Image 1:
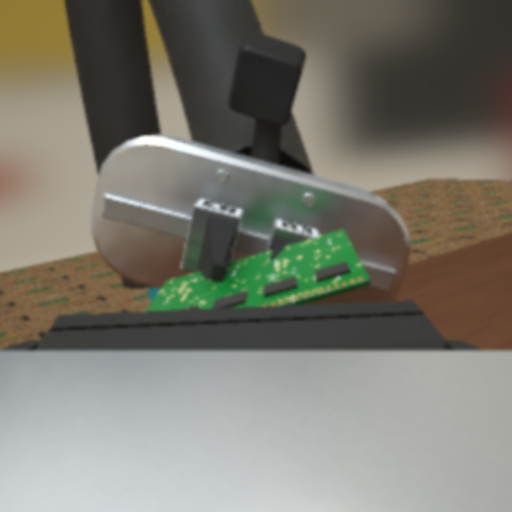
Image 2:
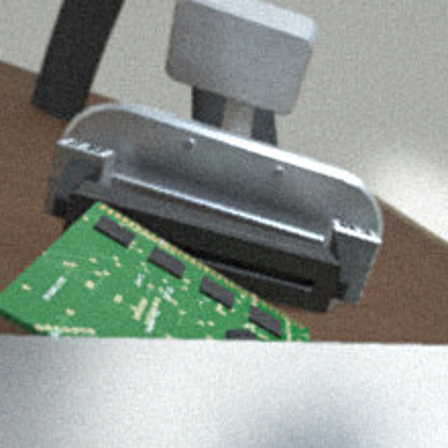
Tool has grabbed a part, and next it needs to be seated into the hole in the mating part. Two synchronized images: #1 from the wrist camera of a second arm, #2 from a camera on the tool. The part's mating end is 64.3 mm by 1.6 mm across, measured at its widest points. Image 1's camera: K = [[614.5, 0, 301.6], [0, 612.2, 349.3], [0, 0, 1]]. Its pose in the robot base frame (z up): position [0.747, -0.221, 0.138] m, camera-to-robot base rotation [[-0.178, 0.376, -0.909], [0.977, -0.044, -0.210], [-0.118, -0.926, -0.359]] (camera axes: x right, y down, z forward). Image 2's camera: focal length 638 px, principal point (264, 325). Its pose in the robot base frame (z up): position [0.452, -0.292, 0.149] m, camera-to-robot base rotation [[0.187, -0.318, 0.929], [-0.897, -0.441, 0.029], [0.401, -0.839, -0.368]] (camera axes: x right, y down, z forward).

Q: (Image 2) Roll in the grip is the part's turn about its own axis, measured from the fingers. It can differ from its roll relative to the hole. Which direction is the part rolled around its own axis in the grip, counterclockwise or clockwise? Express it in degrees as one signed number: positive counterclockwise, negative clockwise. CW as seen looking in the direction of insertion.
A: -31
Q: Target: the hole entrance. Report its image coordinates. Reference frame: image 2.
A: (205, 257)
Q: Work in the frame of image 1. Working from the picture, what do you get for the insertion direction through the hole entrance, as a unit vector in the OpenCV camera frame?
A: [0.12, 0.42, -0.90]
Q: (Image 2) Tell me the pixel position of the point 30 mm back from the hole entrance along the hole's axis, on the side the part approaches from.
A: (208, 290)
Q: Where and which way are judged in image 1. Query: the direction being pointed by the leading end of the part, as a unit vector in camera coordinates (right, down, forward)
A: [0.03, 0.36, -0.93]
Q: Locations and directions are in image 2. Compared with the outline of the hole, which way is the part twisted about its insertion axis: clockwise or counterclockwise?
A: It's twisted clockwise.
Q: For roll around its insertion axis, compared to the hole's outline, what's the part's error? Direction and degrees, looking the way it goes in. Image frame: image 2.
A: Clockwise 16°
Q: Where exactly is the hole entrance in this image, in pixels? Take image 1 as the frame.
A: (242, 339)
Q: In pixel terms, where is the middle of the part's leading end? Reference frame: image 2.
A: (205, 269)
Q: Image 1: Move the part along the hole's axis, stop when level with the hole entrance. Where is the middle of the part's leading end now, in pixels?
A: (243, 339)
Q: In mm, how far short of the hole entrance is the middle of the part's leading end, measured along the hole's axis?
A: 12.5 mm
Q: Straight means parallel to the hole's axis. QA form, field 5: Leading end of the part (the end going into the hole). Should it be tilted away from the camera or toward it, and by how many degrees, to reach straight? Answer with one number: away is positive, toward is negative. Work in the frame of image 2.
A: 2°
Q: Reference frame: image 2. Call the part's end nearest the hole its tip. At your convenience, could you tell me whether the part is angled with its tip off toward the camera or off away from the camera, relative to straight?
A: Toward
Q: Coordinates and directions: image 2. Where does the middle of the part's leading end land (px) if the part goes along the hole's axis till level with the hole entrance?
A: (204, 257)
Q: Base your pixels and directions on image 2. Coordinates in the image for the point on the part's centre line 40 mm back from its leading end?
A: (189, 331)
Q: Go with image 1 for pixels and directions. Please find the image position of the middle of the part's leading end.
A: (241, 319)
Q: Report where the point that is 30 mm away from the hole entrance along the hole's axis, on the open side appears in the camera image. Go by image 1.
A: (239, 294)
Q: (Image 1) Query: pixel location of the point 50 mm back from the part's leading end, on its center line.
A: (252, 270)
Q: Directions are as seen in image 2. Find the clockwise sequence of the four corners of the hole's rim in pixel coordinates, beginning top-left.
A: (92, 222), (313, 281), (310, 289), (90, 231)
